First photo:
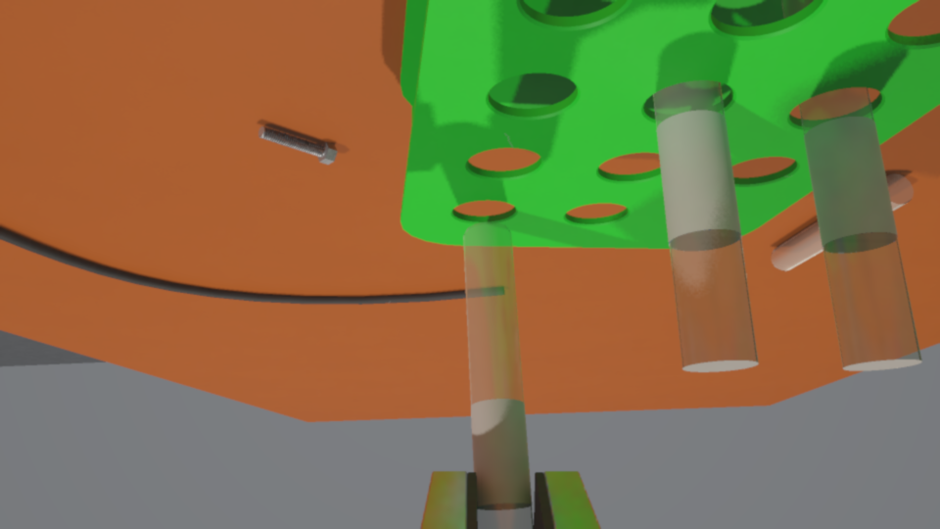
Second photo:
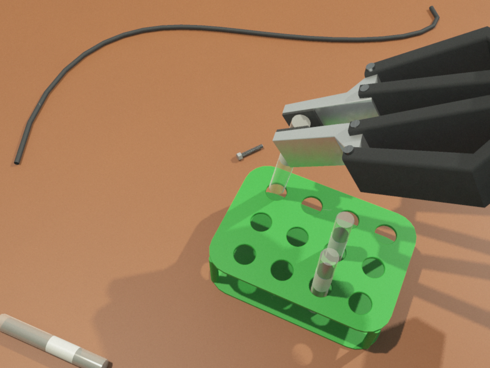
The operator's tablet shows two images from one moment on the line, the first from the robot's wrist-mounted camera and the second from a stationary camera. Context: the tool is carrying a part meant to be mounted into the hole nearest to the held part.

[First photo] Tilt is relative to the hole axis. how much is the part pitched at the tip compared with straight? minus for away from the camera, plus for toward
-8°
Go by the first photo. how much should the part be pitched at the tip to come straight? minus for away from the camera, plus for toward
+8°
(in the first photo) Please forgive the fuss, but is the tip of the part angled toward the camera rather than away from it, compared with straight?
No
